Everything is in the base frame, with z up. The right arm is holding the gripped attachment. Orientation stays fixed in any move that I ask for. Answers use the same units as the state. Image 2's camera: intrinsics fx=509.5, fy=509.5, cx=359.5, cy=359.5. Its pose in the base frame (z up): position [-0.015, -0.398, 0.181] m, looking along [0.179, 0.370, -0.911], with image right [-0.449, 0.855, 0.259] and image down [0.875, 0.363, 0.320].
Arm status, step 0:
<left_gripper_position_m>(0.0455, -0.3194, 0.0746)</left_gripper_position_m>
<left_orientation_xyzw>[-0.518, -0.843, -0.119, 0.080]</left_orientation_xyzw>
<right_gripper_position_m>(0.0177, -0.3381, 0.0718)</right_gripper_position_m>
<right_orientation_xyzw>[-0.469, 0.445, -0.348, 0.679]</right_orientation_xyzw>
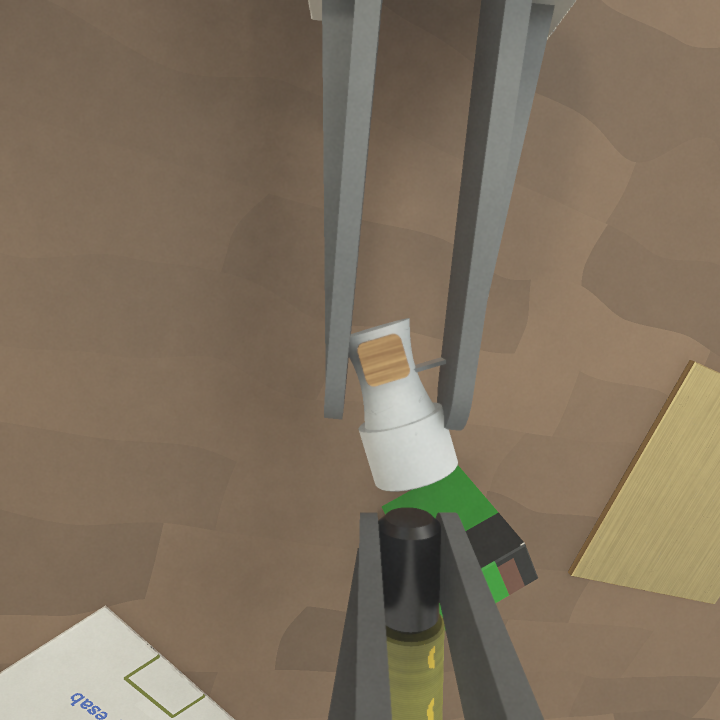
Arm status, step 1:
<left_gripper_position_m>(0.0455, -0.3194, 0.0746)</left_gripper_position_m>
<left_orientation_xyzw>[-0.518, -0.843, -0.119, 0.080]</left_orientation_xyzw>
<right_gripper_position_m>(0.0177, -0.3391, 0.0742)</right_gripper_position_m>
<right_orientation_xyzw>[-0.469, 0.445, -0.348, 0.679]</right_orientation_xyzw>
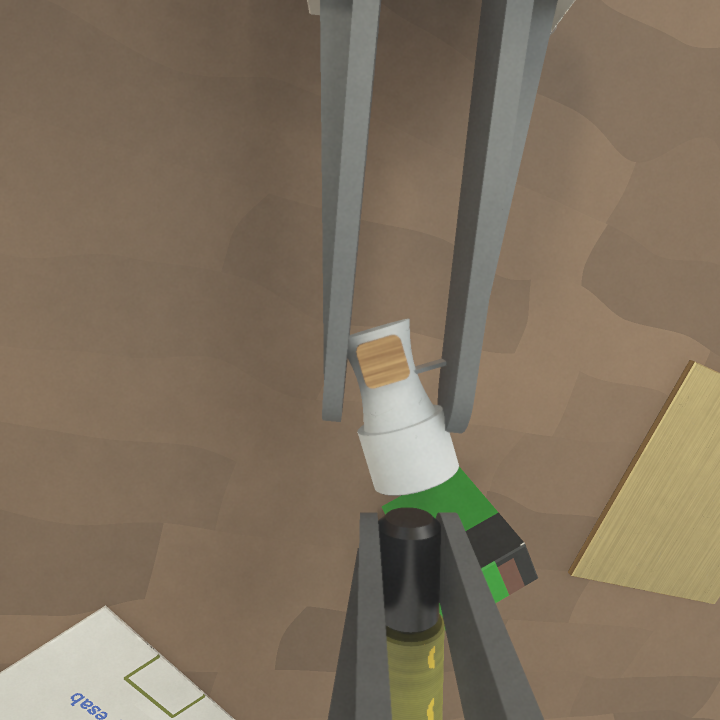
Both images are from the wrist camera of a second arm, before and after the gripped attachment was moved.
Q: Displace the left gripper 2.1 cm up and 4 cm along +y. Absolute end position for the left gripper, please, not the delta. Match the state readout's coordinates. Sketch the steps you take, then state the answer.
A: Now at (0.0455, -0.3194, 0.0746)
Move by (0.0000, 0.0400, 0.0210)
x: 0.0455 + 0.0000 = 0.0455
y: -0.3194 + 0.0400 = -0.2794
z: 0.0746 + 0.0210 = 0.0956
Answer: (0.0455, -0.2794, 0.0956)
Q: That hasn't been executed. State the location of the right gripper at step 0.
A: (0.0177, -0.3381, 0.0718)
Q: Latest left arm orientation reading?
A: [-0.518, -0.843, -0.119, 0.080]
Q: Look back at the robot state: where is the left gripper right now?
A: (0.0455, -0.3194, 0.0746)
